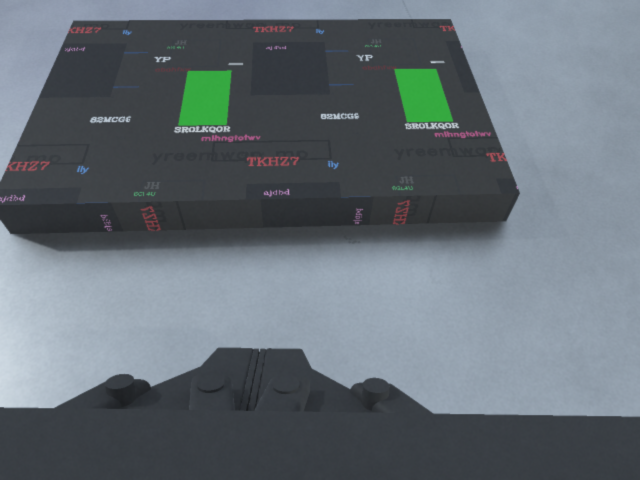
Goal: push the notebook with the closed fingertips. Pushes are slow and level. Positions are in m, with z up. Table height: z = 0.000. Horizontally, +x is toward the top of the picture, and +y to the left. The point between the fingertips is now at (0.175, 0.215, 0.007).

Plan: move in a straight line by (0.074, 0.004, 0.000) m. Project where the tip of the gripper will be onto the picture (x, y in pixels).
(265, 133)

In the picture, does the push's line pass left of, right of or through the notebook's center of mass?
Through it

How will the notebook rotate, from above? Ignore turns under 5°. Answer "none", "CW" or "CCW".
none
